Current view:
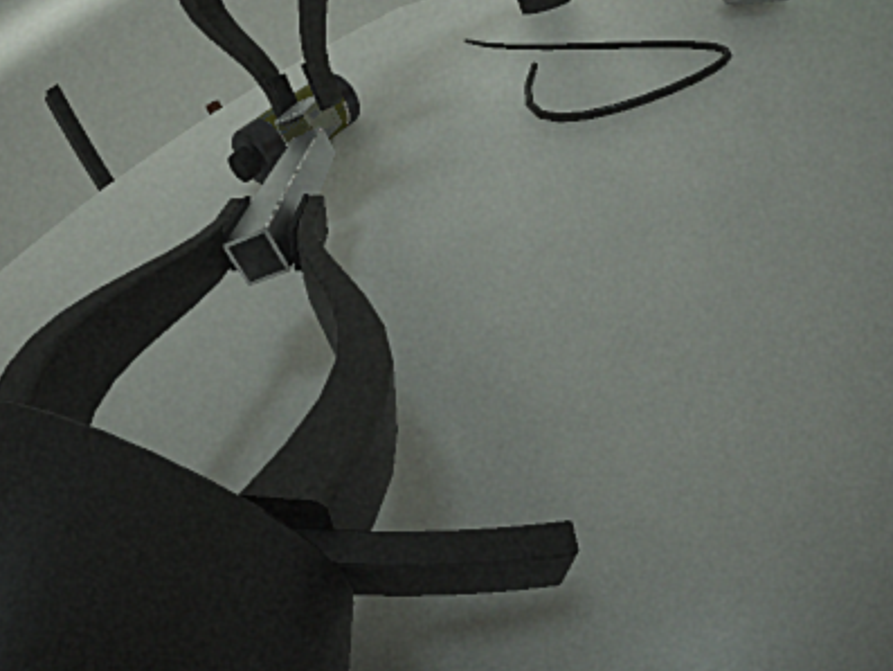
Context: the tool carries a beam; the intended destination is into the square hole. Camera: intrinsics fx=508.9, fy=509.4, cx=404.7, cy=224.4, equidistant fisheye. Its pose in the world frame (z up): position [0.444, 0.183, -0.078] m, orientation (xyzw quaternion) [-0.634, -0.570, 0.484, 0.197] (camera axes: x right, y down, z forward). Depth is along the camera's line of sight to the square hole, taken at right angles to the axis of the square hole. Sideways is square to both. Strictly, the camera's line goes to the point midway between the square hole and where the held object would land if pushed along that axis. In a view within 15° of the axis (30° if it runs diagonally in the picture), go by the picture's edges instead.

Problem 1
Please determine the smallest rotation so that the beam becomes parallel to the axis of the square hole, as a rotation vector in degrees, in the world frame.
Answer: [0, 1, -16]
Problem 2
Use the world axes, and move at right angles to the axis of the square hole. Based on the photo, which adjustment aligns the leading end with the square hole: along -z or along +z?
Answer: +z
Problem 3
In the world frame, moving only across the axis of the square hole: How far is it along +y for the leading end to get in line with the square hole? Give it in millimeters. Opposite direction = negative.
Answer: -9.1
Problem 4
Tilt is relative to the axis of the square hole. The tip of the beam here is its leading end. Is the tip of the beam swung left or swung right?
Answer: It's swung left.
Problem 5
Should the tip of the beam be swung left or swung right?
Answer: It should be swung right.
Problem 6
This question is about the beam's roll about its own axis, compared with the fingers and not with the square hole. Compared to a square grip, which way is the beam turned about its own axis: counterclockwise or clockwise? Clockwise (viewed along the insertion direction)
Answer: counterclockwise
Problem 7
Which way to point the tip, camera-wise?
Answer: Toward the camera.
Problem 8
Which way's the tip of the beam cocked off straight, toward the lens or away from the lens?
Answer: Away
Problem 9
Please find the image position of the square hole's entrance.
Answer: (297, 133)
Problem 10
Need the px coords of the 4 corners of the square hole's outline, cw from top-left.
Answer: (277, 124), (302, 114), (317, 143), (292, 152)
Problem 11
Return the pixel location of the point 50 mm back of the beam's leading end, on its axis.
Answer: (290, 190)
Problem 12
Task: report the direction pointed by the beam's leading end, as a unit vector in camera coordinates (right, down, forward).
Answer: [0.01, -0.46, 0.89]
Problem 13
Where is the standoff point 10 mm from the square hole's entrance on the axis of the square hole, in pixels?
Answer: (287, 143)
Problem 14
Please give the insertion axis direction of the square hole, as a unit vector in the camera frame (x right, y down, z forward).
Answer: [0.26, -0.55, 0.79]
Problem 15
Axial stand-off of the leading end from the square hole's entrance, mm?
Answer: 5.7 mm
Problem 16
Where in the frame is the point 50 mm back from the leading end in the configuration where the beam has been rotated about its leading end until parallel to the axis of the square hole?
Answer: (261, 205)
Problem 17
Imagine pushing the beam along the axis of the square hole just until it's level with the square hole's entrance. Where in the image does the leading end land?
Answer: (319, 141)
